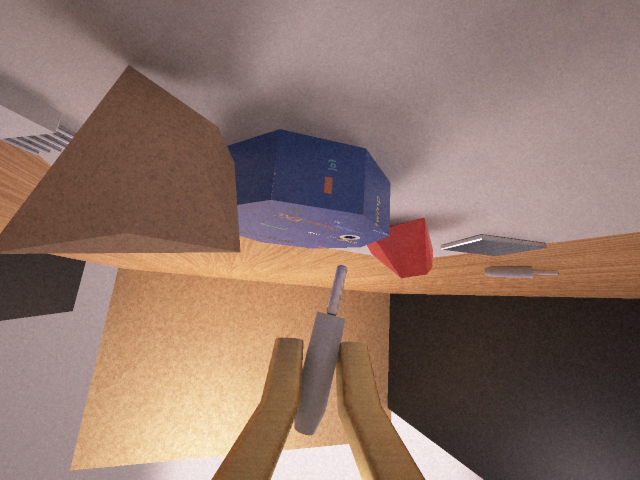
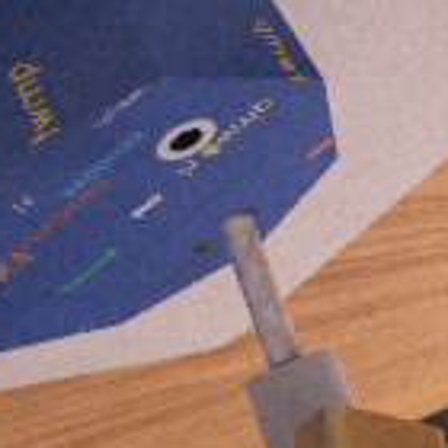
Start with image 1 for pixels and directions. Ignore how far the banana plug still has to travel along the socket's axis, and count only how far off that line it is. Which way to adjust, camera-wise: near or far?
Near.
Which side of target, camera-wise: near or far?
Far.
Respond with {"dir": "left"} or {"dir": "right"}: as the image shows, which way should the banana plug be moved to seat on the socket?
{"dir": "right"}
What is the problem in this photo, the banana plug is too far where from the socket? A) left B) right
A
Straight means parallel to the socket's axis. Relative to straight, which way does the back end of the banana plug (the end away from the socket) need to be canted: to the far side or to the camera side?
Far side
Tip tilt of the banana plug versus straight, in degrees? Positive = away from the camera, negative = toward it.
+4°
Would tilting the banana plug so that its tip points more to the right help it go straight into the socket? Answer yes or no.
no
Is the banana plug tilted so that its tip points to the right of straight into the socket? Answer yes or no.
yes
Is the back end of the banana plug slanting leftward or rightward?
It slants leftward.
